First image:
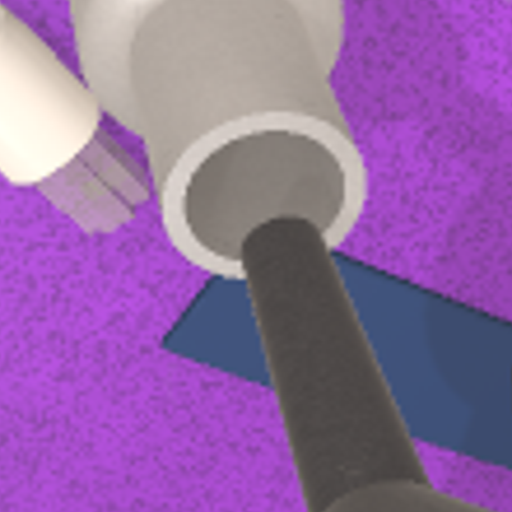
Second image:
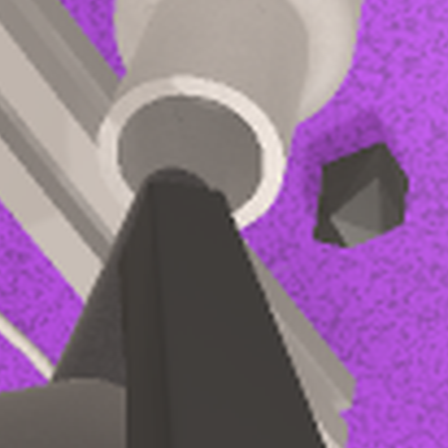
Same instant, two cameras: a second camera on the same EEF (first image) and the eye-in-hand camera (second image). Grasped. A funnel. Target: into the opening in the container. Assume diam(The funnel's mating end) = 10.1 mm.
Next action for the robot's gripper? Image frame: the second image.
It's lined up and straight, so push it straight in.
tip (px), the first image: (282, 250)
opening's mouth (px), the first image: (265, 198)
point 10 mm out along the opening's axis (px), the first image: (286, 262)
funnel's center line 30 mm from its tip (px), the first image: (362, 479)
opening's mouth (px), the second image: (189, 159)
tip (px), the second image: (175, 200)
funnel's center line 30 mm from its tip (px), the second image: (108, 386)
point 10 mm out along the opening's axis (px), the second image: (172, 210)
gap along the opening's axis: 8.2 mm
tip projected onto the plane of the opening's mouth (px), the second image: (189, 159)
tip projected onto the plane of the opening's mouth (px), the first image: (265, 198)
